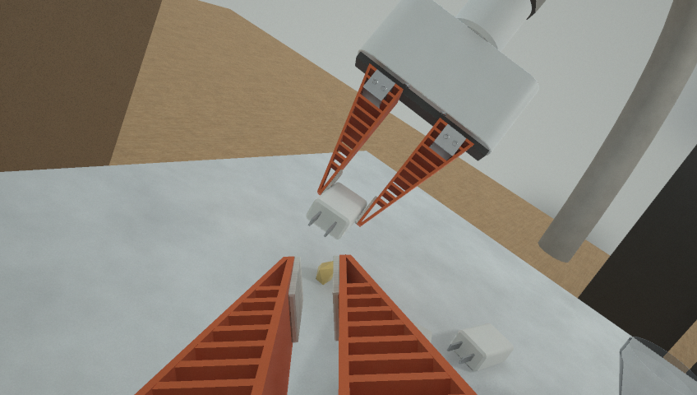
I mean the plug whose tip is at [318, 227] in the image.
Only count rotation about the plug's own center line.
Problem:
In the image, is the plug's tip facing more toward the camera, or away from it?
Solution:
toward

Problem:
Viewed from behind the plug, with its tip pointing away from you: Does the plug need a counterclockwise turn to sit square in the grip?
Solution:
yes
